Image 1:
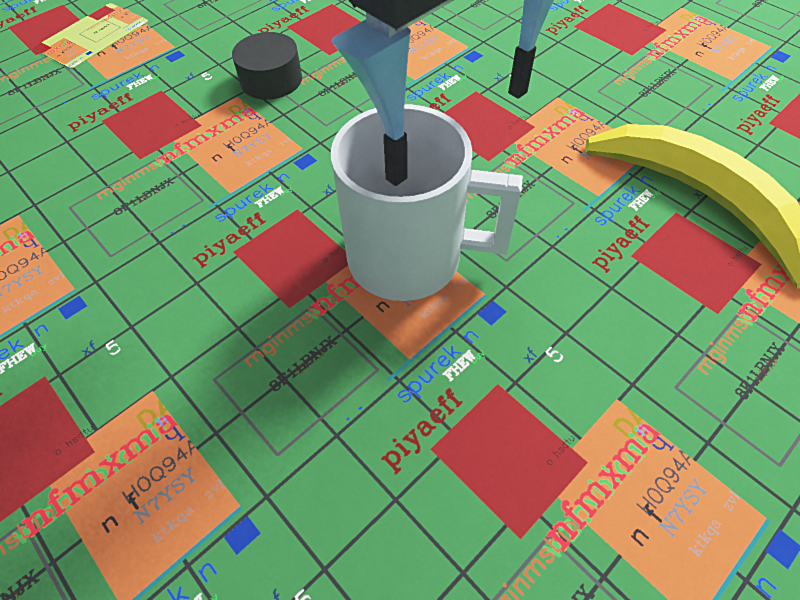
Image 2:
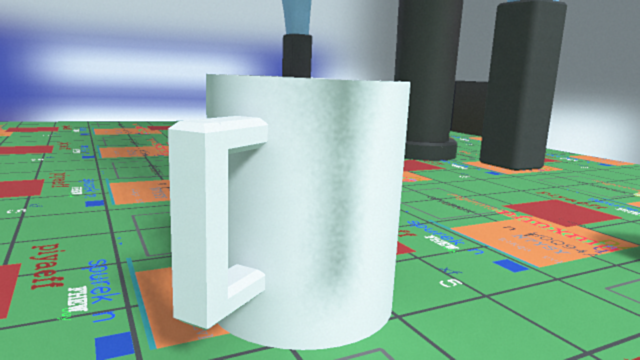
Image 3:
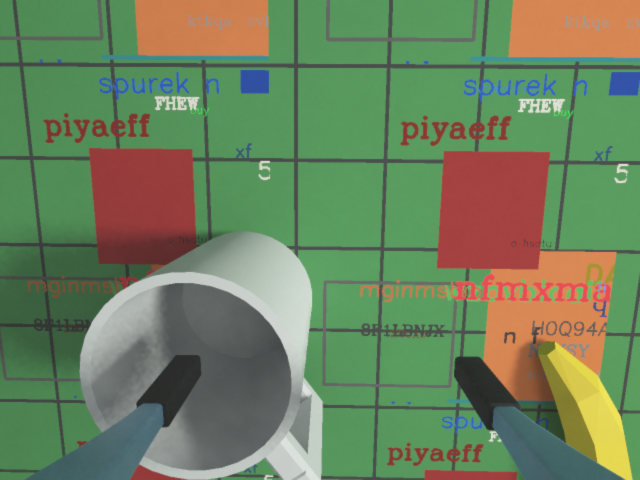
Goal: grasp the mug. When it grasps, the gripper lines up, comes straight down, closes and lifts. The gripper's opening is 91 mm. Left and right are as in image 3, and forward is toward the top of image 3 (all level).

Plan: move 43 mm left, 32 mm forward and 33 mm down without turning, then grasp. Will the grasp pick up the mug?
No

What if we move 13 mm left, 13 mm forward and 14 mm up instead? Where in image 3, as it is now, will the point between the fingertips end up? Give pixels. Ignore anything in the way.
(285, 347)

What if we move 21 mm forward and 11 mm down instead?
(327, 301)
